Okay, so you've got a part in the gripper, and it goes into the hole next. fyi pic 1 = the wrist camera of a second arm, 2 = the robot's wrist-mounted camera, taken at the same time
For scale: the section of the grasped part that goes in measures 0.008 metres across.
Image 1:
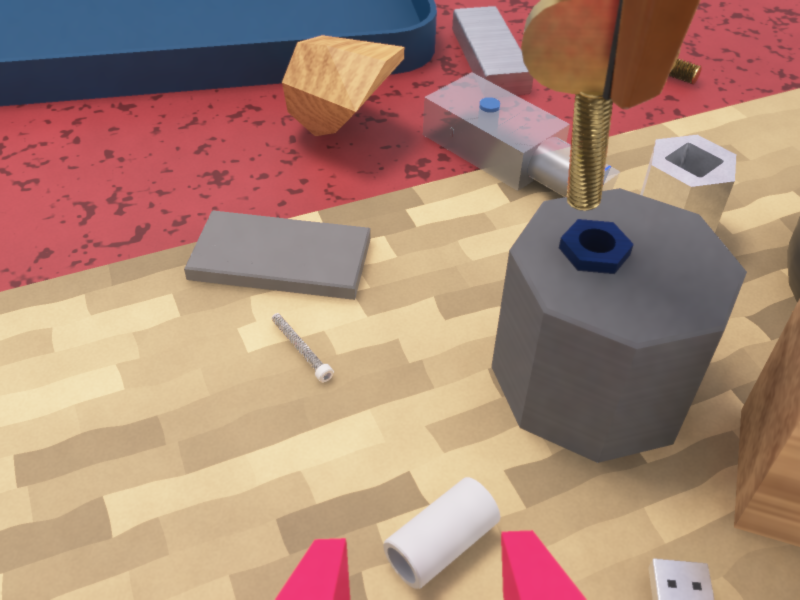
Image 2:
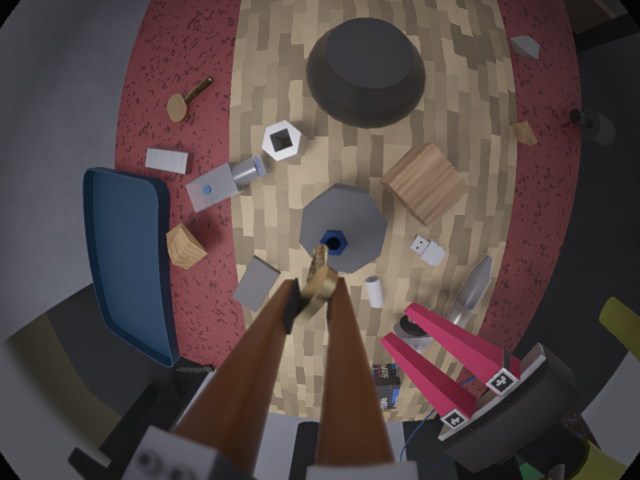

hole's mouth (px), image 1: x=597, y=240
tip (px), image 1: x=583, y=199
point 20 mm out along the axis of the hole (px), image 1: x=614, y=171
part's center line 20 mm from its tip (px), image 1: x=590, y=130
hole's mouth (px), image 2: x=333, y=243
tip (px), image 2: x=321, y=249
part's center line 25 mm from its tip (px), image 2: x=316, y=274
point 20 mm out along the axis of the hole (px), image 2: x=330, y=255
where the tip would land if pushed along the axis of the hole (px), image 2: x=322, y=245
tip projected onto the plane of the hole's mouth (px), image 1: x=577, y=226
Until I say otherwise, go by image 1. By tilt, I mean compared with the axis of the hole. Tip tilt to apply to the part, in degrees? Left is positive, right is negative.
+5°
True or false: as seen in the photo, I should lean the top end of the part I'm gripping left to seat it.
False
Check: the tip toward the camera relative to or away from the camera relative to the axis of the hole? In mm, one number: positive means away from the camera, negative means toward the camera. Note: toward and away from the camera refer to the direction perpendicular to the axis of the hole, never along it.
+4
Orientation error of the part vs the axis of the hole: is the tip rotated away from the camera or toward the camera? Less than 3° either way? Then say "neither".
away
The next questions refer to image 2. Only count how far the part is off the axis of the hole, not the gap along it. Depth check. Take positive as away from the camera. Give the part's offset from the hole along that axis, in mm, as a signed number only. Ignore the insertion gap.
+3
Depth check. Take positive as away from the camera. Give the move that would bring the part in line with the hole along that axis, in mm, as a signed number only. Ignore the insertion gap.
-3
